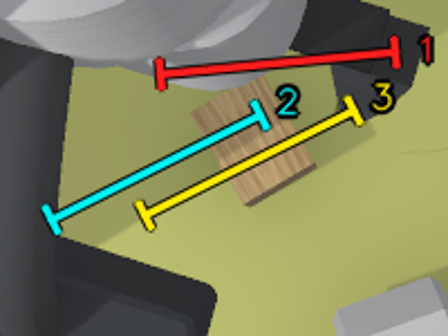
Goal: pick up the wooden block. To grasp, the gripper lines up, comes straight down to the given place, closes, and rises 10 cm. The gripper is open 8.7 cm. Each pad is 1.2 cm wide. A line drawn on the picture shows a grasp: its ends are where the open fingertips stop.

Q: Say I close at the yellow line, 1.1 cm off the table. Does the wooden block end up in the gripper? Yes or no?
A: Yes
